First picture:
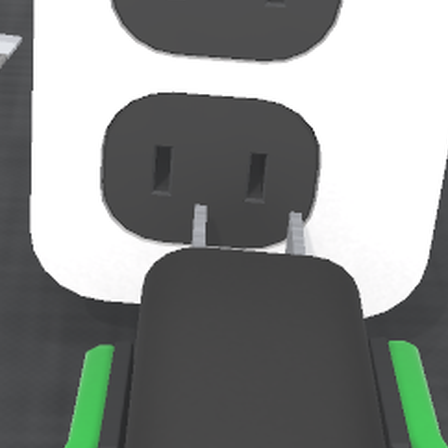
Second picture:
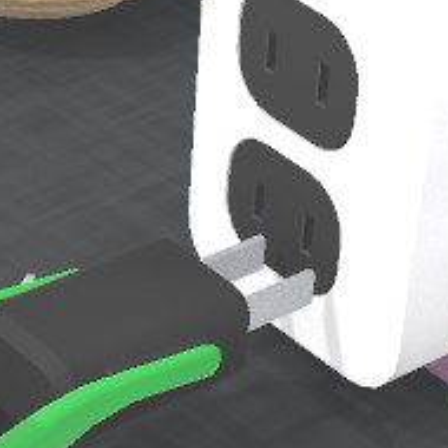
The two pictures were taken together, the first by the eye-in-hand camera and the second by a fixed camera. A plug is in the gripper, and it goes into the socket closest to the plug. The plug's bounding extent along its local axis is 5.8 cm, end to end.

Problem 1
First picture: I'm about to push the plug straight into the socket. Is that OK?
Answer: Not yet. Shift the plug 5 mm left and 7 mm toward the camera. Then slide it straight in.

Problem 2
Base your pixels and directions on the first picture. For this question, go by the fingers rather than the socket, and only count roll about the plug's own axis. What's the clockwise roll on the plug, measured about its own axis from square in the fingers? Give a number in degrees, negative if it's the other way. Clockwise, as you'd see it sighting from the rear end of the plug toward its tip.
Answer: 7

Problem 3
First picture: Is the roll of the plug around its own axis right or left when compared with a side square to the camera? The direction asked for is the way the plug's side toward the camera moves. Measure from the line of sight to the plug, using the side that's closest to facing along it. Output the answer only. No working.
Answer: Right
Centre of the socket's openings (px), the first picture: (209, 174)
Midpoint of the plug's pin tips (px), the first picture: (246, 227)
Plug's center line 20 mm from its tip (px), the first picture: (248, 315)
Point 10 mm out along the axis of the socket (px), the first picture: (208, 212)
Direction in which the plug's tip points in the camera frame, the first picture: [0.04, -0.43, 0.90]
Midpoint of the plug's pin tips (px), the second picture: (287, 268)
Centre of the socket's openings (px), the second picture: (281, 218)
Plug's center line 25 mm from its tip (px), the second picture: (174, 316)
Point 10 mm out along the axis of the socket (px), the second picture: (237, 236)
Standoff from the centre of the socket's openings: 3 mm
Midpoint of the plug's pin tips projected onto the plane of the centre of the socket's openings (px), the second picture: (299, 263)
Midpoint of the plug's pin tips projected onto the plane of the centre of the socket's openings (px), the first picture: (245, 216)
